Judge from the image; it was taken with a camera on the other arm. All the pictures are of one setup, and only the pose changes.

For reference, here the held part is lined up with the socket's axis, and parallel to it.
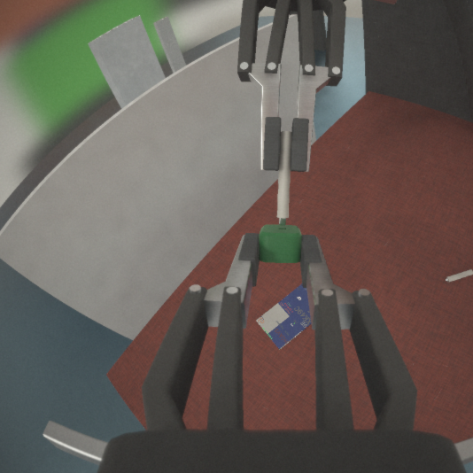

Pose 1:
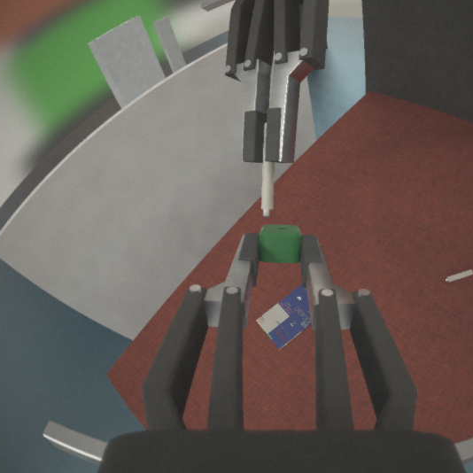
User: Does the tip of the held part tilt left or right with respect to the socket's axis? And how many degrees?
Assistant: 0°
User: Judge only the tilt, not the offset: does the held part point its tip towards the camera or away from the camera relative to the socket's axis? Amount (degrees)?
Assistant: 0°
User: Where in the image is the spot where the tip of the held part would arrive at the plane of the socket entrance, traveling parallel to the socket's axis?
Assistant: (266, 228)

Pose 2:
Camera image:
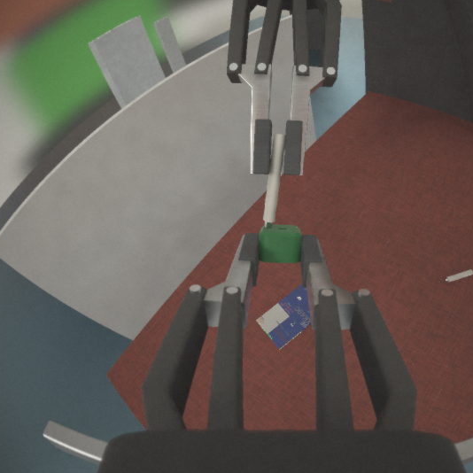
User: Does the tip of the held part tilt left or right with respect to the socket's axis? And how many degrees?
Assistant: left, 5°
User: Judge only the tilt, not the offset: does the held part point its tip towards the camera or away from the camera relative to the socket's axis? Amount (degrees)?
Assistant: away, 8°
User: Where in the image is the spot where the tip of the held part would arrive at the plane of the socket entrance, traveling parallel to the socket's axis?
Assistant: (268, 228)

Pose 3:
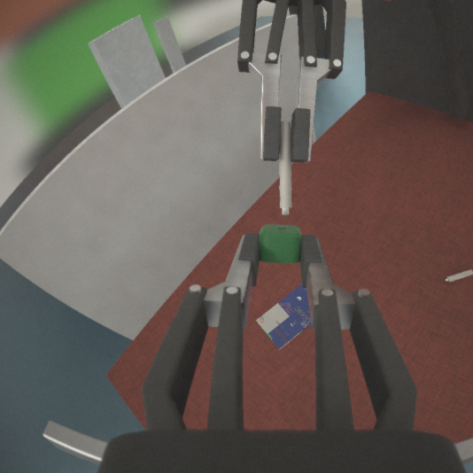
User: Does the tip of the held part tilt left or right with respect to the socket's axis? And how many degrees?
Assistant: right, 3°
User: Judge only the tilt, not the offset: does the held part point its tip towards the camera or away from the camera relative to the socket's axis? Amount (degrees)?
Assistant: 0°
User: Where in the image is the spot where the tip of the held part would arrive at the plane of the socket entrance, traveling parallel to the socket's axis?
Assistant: (285, 229)

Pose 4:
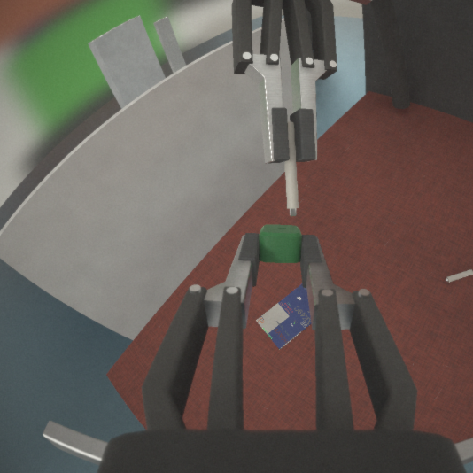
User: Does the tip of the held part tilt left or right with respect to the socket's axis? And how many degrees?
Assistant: right, 6°
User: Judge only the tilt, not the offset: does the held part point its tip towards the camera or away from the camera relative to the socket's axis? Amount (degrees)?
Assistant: towards, 1°
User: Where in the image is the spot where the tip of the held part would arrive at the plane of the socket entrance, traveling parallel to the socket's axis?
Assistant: (292, 229)

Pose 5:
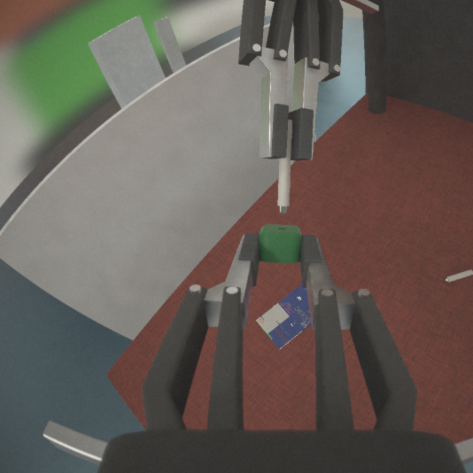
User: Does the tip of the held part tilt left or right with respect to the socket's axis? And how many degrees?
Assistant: 0°
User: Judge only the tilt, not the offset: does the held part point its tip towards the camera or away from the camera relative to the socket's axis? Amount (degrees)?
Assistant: 0°
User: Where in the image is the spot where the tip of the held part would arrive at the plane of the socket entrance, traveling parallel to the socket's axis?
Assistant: (282, 228)

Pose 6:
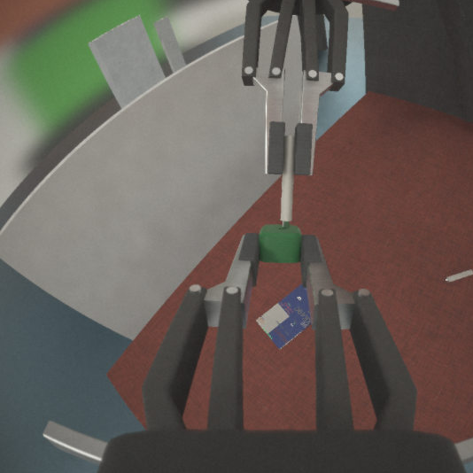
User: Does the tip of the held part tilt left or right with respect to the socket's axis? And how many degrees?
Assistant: 0°
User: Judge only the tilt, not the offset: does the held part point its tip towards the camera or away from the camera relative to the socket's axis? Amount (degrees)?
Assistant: 0°
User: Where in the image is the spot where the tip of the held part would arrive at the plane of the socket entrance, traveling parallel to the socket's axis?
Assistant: (285, 228)

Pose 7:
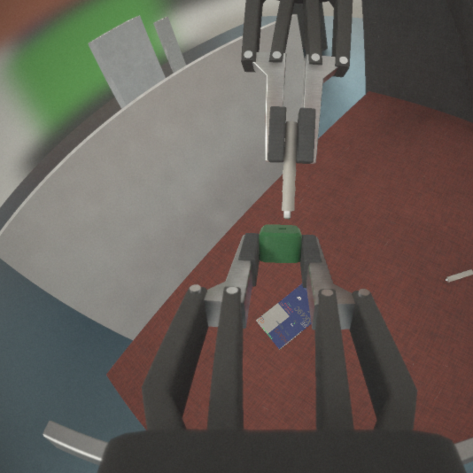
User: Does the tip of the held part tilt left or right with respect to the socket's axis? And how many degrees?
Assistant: 0°
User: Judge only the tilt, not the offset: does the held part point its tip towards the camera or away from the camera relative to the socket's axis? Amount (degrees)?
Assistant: 0°
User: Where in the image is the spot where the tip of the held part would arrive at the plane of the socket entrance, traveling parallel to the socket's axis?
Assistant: (287, 230)
